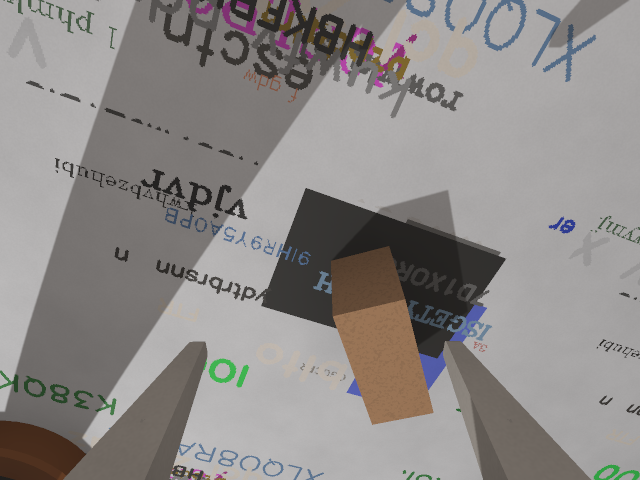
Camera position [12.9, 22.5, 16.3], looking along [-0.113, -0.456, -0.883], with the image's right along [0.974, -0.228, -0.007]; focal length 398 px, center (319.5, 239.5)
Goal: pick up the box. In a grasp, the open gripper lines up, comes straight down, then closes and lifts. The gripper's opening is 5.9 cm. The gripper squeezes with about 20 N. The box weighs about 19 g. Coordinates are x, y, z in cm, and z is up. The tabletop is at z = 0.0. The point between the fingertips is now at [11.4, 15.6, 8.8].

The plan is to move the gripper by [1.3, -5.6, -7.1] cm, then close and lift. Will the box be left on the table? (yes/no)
no

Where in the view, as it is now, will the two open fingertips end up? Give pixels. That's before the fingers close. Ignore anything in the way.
[314, 324] and [441, 324]

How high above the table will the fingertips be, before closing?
1.8 cm

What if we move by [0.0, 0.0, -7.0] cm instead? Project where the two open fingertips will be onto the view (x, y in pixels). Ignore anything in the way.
[251, 224] and [397, 223]

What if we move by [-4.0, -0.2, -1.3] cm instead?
[90, 342] and [291, 342]
